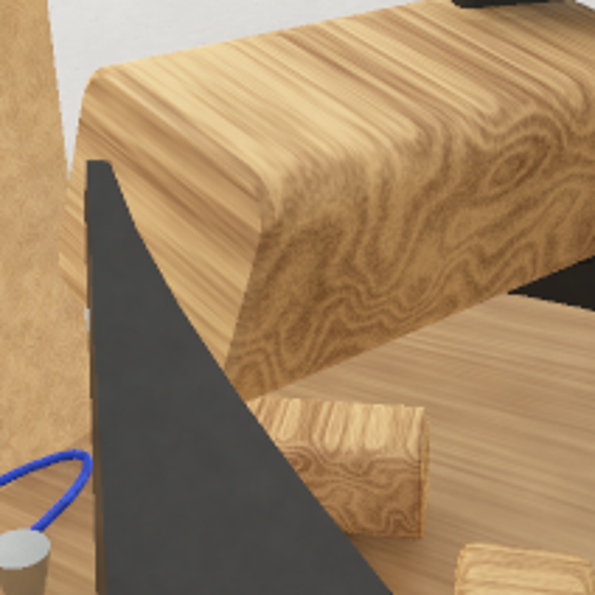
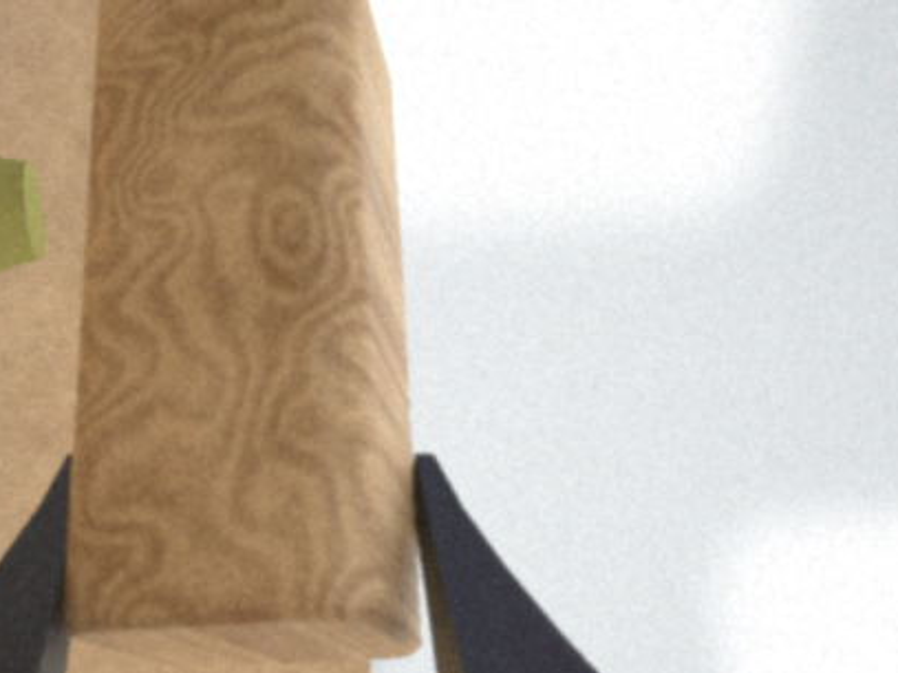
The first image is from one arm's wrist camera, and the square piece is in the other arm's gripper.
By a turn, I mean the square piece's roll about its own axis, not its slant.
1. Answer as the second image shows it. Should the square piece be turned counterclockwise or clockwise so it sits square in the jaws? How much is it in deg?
Clockwise, 20 degrees
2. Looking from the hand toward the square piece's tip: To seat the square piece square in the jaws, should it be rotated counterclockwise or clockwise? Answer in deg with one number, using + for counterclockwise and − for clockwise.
-20
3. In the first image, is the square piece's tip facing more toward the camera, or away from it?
Toward
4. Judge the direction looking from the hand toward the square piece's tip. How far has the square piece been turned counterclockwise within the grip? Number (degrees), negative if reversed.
20
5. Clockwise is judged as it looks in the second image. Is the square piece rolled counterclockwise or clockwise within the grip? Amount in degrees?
Counterclockwise, 20 degrees
